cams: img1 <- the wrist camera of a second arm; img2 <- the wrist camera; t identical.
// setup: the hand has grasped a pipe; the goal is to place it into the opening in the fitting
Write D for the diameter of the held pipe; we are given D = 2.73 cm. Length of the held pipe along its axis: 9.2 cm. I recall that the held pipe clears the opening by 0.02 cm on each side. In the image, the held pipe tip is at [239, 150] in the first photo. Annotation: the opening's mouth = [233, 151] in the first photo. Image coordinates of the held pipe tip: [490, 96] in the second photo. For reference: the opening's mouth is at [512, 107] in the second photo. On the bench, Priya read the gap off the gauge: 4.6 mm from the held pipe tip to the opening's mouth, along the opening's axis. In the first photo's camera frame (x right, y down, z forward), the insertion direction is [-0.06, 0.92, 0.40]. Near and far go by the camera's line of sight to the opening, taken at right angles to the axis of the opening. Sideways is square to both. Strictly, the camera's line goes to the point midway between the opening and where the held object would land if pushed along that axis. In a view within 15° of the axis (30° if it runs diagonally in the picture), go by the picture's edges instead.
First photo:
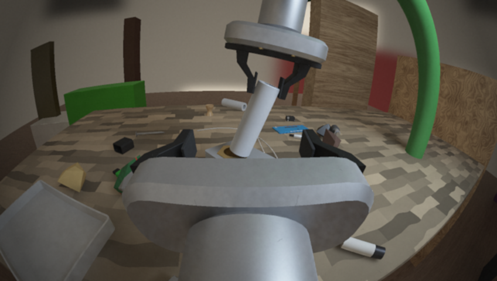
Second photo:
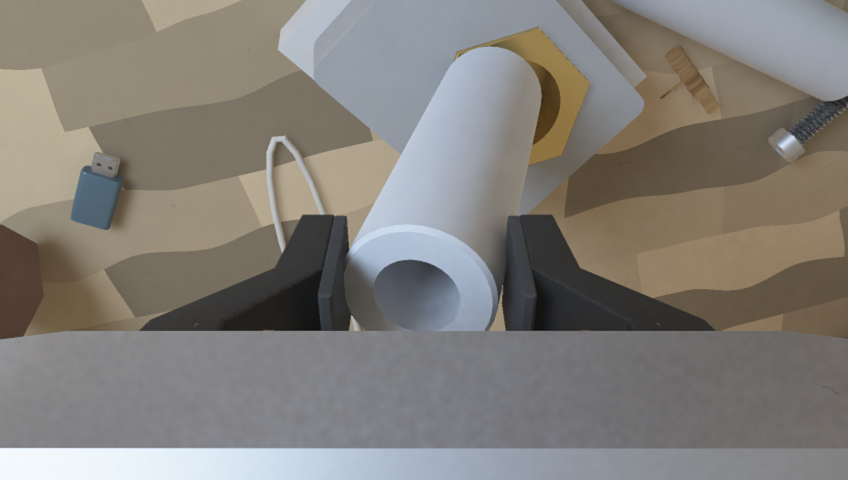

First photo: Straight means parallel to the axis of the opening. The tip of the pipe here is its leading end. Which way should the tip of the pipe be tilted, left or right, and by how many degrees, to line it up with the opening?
Right, 19 degrees
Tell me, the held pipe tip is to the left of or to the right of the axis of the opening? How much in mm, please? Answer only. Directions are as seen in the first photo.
right, 7.3 mm
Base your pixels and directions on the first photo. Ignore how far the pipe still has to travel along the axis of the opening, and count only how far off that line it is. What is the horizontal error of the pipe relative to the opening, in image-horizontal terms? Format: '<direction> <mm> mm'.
right 7.3 mm
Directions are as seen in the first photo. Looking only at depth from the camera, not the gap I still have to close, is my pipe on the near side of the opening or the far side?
It's on the near side.
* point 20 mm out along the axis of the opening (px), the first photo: [234, 137]
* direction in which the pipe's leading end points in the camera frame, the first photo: [-0.38, 0.85, 0.36]
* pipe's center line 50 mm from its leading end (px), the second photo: [459, 181]
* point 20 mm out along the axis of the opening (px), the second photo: [530, 136]
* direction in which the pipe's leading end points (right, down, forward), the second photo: [0.21, -0.53, 0.82]
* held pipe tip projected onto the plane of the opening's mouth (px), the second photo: [487, 90]
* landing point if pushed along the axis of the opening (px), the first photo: [239, 153]
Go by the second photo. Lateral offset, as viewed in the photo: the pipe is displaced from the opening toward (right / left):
Left
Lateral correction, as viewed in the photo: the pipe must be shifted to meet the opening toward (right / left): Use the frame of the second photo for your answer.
Right
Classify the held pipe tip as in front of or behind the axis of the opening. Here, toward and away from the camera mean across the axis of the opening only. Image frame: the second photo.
in front
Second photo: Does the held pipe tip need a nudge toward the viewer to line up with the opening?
no
